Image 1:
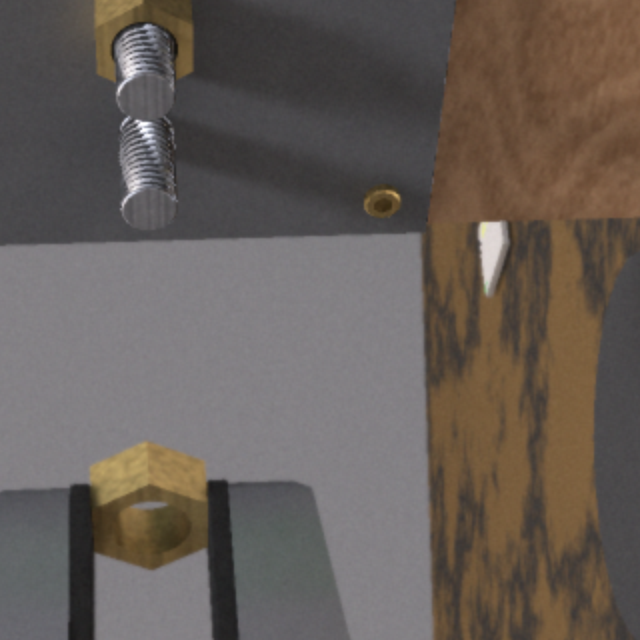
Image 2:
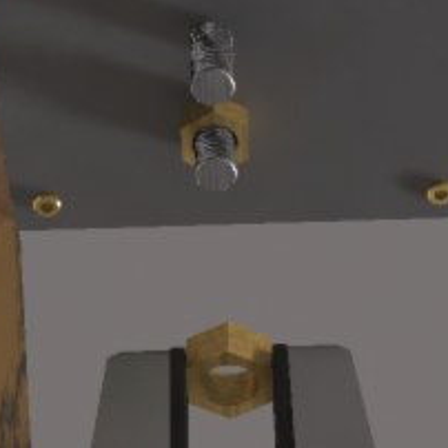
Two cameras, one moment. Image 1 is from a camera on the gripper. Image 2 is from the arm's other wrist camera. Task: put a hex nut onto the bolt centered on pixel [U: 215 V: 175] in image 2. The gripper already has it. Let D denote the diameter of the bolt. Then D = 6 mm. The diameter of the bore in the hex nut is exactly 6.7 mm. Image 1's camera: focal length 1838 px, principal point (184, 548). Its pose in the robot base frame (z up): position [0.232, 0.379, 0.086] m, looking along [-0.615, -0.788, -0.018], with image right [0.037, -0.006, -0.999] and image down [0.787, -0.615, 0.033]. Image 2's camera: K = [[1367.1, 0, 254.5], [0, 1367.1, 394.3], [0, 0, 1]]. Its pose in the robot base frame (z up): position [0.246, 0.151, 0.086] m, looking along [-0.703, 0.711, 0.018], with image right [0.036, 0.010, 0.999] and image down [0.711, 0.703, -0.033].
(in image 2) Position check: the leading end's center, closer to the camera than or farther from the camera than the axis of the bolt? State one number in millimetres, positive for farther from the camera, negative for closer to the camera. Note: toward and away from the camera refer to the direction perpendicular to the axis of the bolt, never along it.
-6

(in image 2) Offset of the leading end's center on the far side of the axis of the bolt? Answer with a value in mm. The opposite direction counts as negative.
-6
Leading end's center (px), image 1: (147, 483)
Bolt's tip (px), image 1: (146, 98)
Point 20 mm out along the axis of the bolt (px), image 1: (151, 239)
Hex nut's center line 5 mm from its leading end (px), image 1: (150, 527)
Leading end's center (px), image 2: (229, 353)
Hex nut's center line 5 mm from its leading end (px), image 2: (229, 385)
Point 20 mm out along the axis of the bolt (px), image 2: (218, 267)
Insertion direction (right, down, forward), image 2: [-0.04, -0.71, 0.70]
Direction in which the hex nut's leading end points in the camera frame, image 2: [-0.01, -0.73, 0.68]
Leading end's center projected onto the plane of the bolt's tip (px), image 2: (222, 136)
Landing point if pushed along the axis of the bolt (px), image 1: (137, 150)

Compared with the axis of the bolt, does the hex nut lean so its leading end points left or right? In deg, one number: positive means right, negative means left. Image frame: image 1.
-1
